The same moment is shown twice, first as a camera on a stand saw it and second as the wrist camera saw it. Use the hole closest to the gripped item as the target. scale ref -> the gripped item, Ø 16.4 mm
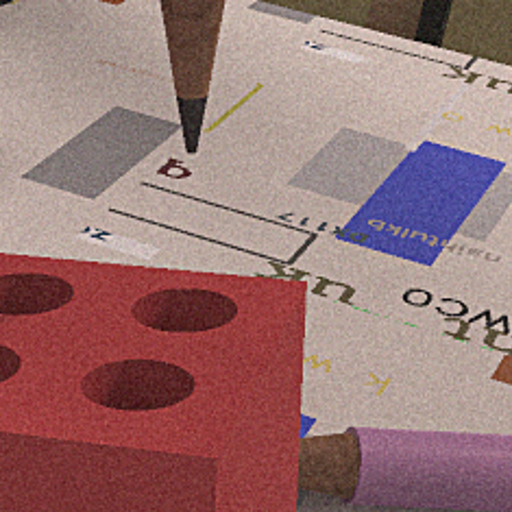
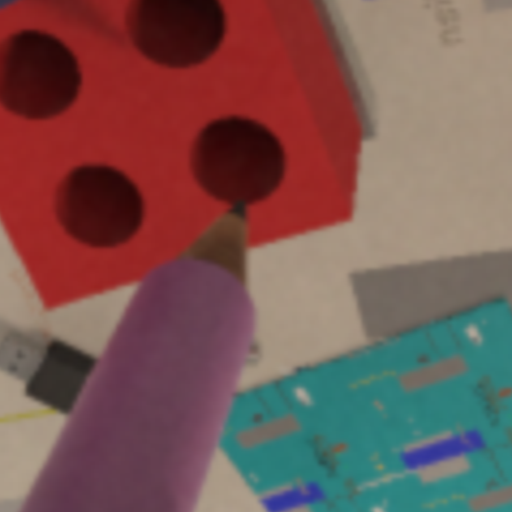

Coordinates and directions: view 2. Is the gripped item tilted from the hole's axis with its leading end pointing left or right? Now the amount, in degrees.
right, 2°

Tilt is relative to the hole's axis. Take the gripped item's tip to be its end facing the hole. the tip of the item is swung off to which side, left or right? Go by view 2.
right
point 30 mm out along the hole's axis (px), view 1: (185, 126)
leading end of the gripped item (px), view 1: (191, 151)
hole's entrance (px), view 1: (184, 309)
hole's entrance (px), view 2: (237, 161)
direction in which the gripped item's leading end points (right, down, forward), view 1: [0.05, 0.81, 0.58]

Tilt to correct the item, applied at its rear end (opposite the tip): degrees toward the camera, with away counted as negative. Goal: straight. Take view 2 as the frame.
2°

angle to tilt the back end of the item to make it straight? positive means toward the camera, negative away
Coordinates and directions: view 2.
+2°
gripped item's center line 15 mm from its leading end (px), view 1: (192, 56)
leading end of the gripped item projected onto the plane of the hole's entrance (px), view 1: (189, 299)
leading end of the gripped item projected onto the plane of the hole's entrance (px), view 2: (258, 154)
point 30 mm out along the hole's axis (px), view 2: (212, 225)
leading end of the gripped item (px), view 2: (241, 204)

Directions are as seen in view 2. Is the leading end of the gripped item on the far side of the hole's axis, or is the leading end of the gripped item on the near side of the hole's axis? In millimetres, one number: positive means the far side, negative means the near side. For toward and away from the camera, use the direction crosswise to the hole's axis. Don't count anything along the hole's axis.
-3

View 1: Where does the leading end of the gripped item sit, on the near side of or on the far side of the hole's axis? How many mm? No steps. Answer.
far side, 4 mm

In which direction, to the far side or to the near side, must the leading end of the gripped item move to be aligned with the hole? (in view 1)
near side
